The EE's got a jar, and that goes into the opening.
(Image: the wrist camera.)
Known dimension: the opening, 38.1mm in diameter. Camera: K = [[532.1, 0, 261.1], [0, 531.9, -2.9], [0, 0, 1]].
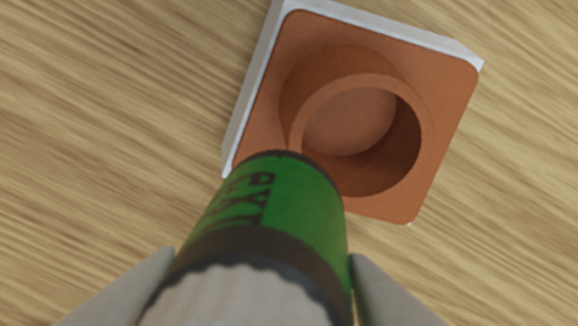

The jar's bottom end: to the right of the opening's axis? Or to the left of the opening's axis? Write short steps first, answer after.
Leading end at [280, 211], opening at [362, 143]
Gap along the axis ≈ 41.5 mm
Pushed straight in, it lands at [265, 124]
Its miss has a component of 85.1 px left
Scale that way ≈ 3.26 px/mm
Offset = 85.1 / 3.26 = 26.1 mm
=> left
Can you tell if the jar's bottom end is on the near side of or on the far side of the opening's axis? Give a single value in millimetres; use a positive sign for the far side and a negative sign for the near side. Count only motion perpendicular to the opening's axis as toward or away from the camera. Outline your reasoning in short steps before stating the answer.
Leading end at [280, 211], opening at [362, 143]
Gap along the axis ≈ 41.5 mm
Pushed straight in, it lands at [265, 124]
Its miss has a component of 49.9 px to the near side
Scale that way ≈ 2.93 px/mm
Offset = 49.9 / 2.93 = 17.0 mm
=> -17.0
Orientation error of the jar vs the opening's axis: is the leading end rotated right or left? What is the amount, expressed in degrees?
6° right
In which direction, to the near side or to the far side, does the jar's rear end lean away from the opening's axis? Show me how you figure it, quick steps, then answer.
Leading end at [280, 211]
30 mm back along its center line: [264, 274]
If it were straight, that would be at [299, 320]
The difference has a component of 47.0 px to the near side
At about 4.83 px/mm, that's 47.0 / 4.83 = 9.7 mm
Its rear end leans asin(9.7 / 30) = 19° that way, so its leading end points to the far side
=> near side
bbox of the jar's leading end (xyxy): [226, 155, 335, 266]
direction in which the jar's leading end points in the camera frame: [0.12, 0.04, 0.99]
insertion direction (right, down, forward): [-0.08, -0.24, 0.97]
